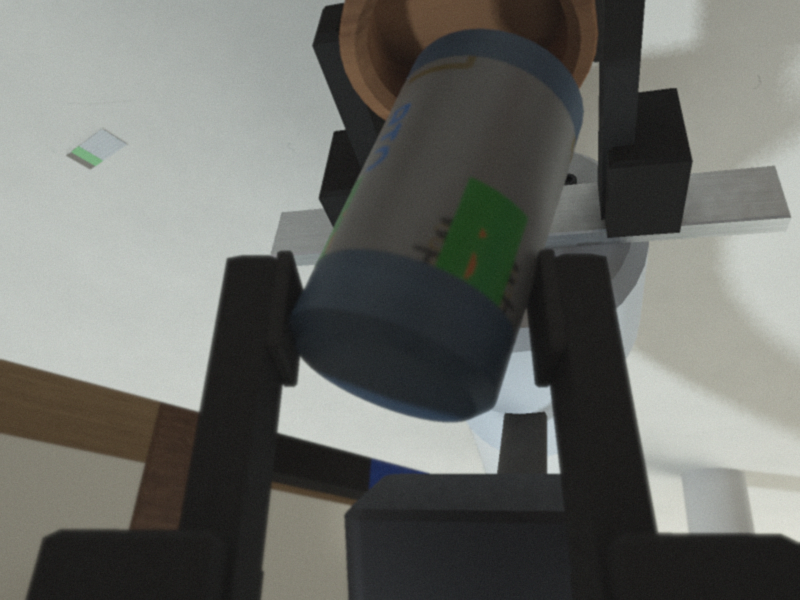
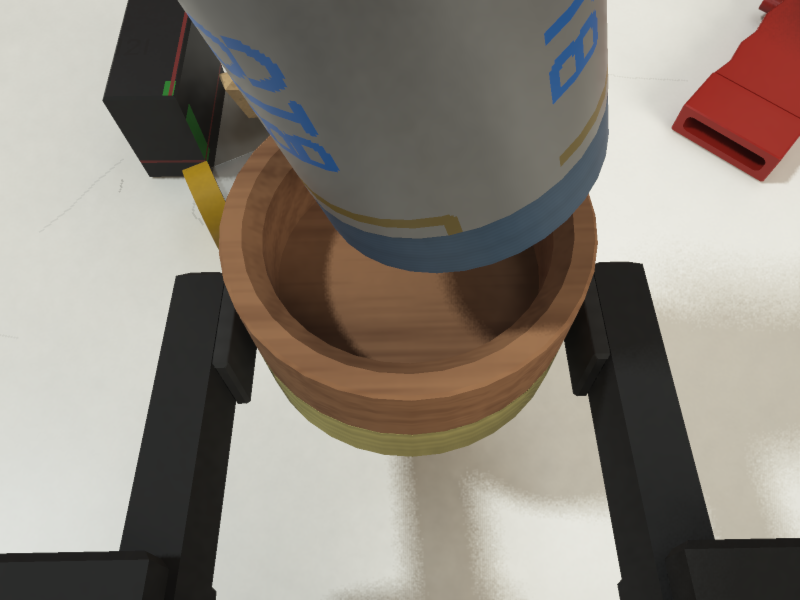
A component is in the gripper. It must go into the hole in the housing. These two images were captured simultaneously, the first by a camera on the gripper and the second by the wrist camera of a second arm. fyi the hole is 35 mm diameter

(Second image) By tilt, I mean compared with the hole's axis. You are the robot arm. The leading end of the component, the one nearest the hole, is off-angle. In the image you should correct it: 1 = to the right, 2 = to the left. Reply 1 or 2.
2

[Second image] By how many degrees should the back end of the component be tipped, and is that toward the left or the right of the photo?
16°, toward the right.

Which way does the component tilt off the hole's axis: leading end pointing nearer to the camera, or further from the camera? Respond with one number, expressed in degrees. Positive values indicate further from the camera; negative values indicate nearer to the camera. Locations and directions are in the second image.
0
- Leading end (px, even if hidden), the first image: [497, 96]
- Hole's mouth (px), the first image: [465, 55]
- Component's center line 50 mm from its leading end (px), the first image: [391, 363]
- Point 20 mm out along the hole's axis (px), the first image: [461, 140]
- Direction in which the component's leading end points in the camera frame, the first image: [0.34, -0.84, 0.42]
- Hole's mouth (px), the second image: [406, 218]
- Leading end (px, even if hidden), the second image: [459, 159]
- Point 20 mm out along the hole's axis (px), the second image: [403, 89]
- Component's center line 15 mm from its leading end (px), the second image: [420, 42]
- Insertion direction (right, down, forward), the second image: [0.02, 0.46, 0.89]
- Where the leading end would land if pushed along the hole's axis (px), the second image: [454, 219]
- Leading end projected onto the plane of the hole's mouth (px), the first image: [497, 52]

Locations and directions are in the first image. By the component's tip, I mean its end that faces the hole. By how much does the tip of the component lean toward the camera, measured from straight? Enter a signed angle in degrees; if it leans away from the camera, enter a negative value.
2°

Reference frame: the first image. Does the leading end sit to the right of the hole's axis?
Yes

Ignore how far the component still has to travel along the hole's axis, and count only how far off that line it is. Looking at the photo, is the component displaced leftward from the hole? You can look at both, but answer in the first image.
No
